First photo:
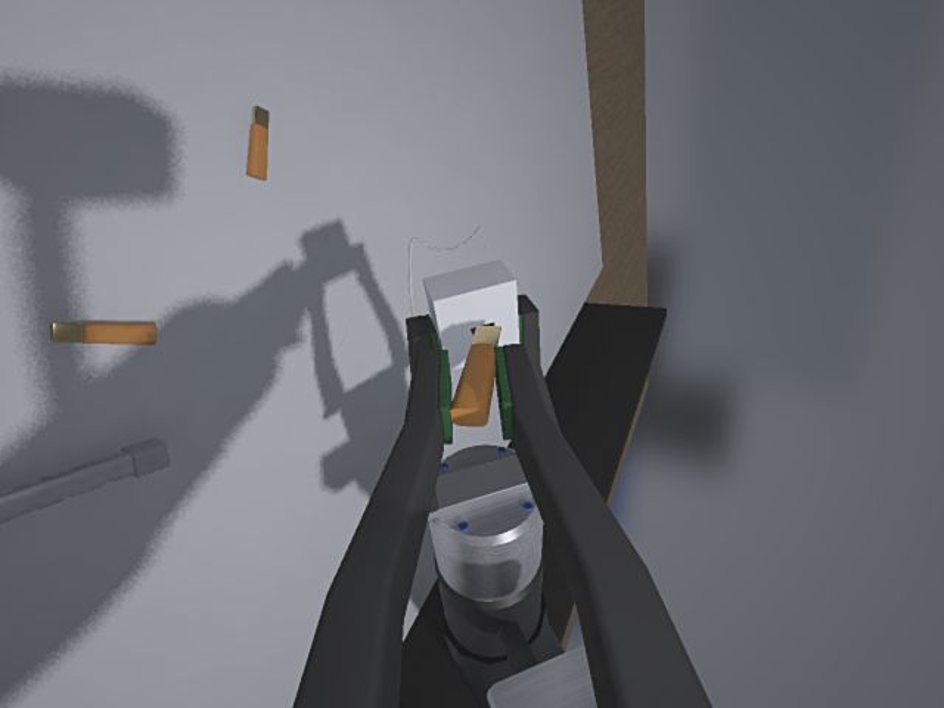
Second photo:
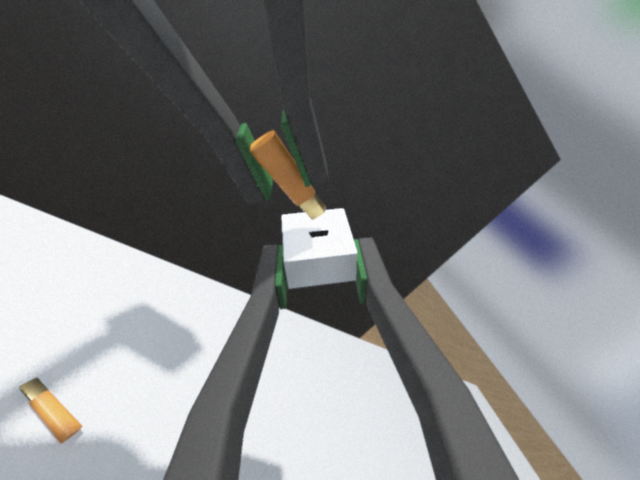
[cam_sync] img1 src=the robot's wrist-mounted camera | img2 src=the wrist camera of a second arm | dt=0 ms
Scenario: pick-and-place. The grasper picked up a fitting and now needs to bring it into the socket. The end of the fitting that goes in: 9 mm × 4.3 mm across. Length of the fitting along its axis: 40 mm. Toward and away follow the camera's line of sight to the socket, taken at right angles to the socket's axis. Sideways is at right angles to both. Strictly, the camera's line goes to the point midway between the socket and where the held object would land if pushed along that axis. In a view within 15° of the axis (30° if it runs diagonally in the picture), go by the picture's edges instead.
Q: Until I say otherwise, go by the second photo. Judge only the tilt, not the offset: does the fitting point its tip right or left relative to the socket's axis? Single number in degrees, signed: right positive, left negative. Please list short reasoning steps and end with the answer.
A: Tip at (318, 214)
30 mm back along its center line: (277, 162)
If it were straight, that would be at (313, 149)
The difference has a component of 36.9 px left
At about 2.65 px/mm, that's 36.9 / 2.65 = 13.9 mm
Its back end leans asin(13.9 / 30) = 28° that way, so its tip points right
=> 28

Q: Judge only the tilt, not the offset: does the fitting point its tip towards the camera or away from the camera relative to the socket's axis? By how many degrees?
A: away, 3°

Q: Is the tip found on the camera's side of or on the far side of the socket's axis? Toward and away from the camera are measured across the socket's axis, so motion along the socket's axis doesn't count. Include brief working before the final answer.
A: The second photo: tip at (318, 214), socket at (319, 233)
The first photo: tip at (489, 330), socket at (483, 330)
Let g be the gap along the axis, d the offset away from the second photo's camera, and s the offset to the right in the second photo
s ≈ 0.1 mm
In the second photo it looks 8.5 mm out along the axis: 0.77 g + 0.63 d = 8.5
In the first photo it looks 1.1 mm out along the axis: 0.64 g - 0.71 d + 0.29 s = 1.1
Solving: g = 7.1 mm, d = 4.9 mm
=> far side

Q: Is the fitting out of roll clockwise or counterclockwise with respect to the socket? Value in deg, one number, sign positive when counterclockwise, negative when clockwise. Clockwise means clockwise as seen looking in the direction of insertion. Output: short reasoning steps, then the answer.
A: Across its tip, its midline runs from (310, 219) to (326, 209)
Matched to the socket, that would run from (310, 218) to (326, 209)
So it's rolled about 1° counterclockwise
=> 1
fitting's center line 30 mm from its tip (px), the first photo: (474, 392)
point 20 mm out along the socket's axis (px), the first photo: (501, 363)
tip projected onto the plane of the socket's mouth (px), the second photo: (318, 227)
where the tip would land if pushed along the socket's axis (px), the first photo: (483, 319)

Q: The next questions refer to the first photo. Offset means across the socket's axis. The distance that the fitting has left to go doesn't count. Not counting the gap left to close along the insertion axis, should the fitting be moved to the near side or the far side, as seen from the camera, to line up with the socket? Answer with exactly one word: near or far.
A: far

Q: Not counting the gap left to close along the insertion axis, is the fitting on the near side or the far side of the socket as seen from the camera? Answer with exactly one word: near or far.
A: near
